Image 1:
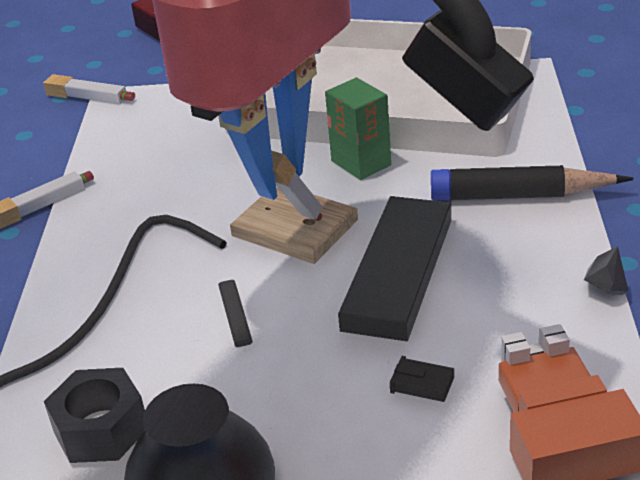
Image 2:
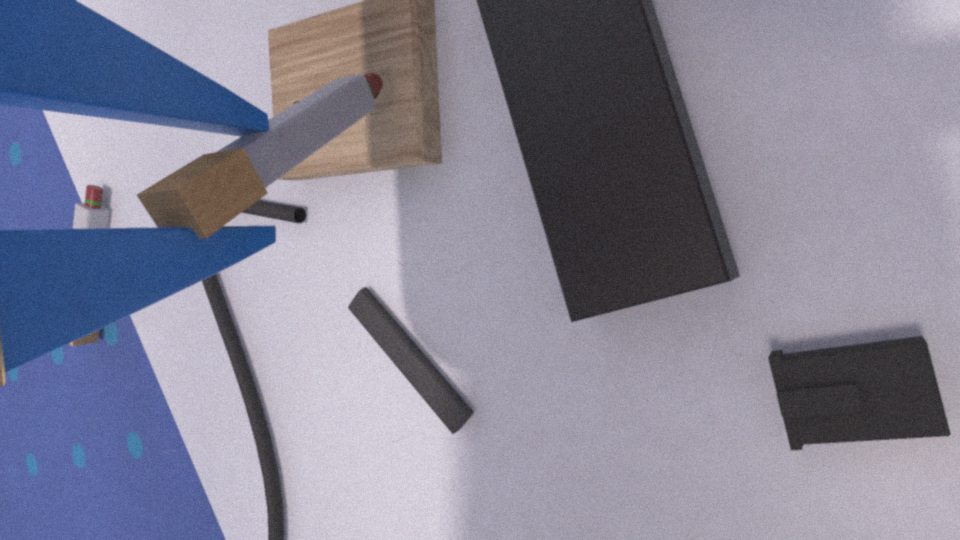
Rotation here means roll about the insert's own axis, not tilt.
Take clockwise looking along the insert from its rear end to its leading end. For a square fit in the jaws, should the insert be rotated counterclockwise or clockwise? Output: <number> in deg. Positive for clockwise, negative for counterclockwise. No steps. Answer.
0

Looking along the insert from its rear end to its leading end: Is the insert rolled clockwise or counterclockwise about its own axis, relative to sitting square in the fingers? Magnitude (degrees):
0°
